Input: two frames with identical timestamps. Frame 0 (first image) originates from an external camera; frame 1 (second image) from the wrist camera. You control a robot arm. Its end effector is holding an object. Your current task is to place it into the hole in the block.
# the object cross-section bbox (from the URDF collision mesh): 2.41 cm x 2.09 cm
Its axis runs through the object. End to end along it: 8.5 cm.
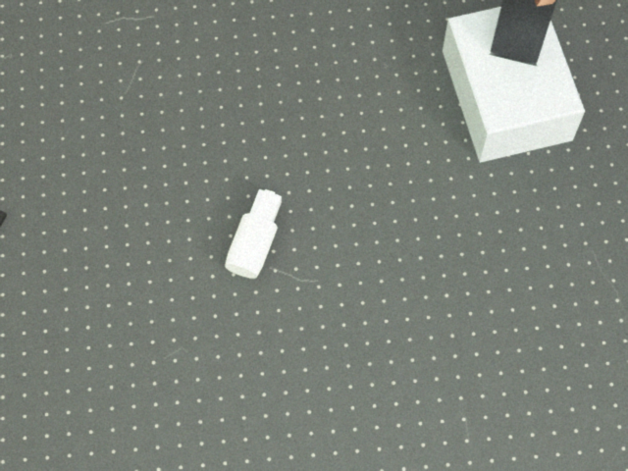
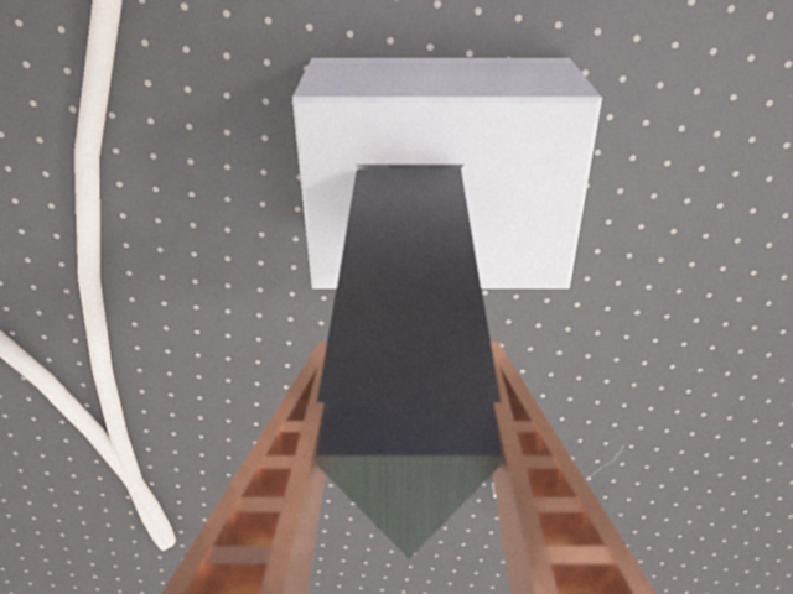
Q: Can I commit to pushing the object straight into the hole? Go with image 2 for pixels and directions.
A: Yes. It's lined up and straight, so push it straight in.
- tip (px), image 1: [516, 45]
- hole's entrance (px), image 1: [515, 48]
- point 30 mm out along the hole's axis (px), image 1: [524, 17]
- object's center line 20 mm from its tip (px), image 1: [522, 25]
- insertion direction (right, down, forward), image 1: [0.01, 0.37, 0.93]
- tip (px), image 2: [408, 196]
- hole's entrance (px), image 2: [409, 193]
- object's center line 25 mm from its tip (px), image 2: [408, 250]
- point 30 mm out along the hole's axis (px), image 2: [410, 258]
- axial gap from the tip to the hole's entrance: 2.0 mm
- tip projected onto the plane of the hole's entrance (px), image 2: [408, 193]
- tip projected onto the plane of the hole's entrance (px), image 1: [515, 48]
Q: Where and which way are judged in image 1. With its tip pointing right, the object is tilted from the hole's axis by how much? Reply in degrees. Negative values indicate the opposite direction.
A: 0
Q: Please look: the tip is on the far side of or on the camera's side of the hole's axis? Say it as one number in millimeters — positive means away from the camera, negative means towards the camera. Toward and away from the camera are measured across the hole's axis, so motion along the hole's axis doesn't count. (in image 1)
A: 0.2
